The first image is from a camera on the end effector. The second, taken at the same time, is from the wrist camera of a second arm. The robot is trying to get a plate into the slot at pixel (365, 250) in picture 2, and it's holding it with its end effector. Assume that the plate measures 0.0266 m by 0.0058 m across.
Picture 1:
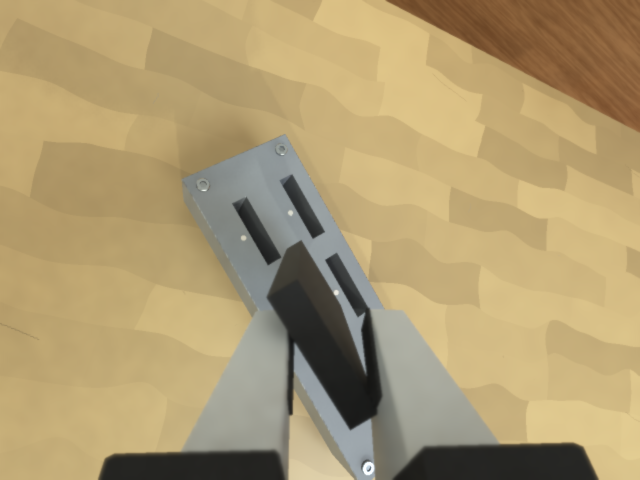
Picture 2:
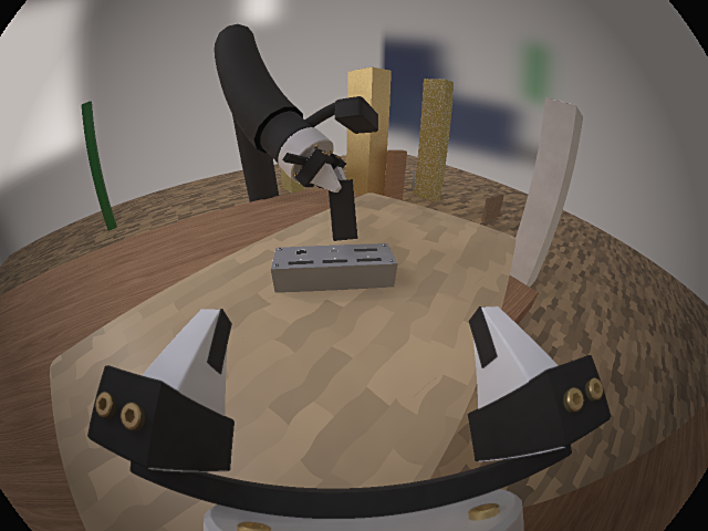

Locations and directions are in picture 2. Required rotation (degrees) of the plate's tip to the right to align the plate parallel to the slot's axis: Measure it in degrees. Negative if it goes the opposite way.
-7.0

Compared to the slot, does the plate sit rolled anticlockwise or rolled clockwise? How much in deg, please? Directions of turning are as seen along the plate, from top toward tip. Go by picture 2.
1.9° anticlockwise

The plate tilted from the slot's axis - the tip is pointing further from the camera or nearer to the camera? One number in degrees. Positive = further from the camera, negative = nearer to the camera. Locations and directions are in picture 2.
-21.3

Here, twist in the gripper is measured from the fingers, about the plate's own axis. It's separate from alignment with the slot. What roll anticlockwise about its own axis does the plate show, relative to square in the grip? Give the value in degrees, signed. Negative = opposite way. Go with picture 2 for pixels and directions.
31.1

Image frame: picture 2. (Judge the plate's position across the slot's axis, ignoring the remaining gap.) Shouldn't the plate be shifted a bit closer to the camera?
No

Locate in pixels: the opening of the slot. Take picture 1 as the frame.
(257, 230)

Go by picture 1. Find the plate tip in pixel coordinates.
(314, 277)

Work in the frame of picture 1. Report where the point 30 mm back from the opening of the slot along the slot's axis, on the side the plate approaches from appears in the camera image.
(273, 213)

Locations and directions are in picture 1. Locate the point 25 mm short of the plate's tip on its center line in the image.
(316, 295)

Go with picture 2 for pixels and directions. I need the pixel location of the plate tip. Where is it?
(345, 239)

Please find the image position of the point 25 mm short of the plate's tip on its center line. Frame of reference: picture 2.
(343, 216)

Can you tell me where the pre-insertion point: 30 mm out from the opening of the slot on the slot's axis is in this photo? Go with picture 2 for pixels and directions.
(367, 226)

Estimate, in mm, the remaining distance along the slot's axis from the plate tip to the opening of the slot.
17.0 mm

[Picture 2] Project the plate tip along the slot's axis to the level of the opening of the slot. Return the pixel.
(345, 253)

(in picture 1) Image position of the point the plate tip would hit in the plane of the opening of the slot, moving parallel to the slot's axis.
(300, 279)
